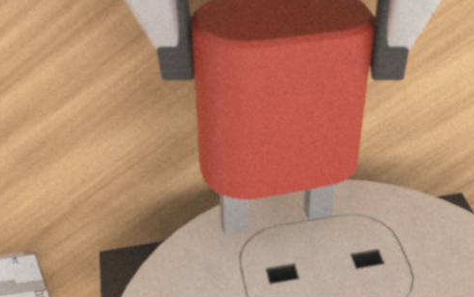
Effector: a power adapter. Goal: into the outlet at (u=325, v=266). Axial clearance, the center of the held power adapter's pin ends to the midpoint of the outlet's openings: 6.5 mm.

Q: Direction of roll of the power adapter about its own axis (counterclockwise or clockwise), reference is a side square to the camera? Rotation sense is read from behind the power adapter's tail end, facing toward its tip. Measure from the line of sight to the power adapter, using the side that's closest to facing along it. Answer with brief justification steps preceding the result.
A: Across its tip, its midline runs from (222, 232) to (328, 212)
Square to the camera, that would run from (221, 220) to (332, 224)
So it's rolled about 19° counterclockwise
Answer: counterclockwise

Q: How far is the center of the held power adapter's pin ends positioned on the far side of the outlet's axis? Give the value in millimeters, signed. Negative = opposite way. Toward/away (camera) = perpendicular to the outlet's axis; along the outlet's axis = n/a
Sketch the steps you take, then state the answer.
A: Tip at (276, 222), outlet at (325, 266)
Gap along the axis ≈ 6.5 mm
Pushed straight in, it lands at (277, 239)
Its miss has a component of 25.8 px farther from the camera
Scale that way ≈ 2.93 px/mm
Offset = 25.8 / 2.93 = 8.8 mm
Answer: 8.8

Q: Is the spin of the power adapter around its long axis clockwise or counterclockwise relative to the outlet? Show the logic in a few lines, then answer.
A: Across its tip, its midline runs from (222, 232) to (328, 212)
Matched to the outlet, that would run from (221, 228) to (330, 215)
So it's rolled about 6° counterclockwise
Answer: counterclockwise

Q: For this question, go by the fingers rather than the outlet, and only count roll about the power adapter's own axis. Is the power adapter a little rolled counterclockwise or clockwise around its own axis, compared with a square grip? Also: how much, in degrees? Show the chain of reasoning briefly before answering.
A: Across its tip, its midline runs from (222, 232) to (328, 212)
Square in the fingers, that would run from (221, 220) to (332, 223)
So it's rolled about 18° counterclockwise
Answer: counterclockwise, 18 degrees

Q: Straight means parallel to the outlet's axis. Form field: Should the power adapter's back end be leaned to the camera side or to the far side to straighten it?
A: The back end should be leaned 5° to the camera side.

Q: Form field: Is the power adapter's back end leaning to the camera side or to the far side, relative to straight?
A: The back end leans 5° to the far side.

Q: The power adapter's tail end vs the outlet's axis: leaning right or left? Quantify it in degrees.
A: right, 2 degrees

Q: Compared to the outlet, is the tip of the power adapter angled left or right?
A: Left.

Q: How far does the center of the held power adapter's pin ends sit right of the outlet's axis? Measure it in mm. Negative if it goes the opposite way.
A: -12.3

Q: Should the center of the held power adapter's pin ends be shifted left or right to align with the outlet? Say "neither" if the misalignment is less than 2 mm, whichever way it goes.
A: right

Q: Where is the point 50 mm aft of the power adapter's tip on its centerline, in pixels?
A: (283, 39)

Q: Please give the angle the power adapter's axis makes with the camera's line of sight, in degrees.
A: 49 degrees

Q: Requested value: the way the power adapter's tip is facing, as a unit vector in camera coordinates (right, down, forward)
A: [-0.03, 0.78, 0.63]

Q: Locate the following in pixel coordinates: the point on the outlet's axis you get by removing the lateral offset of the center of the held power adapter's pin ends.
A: (326, 248)
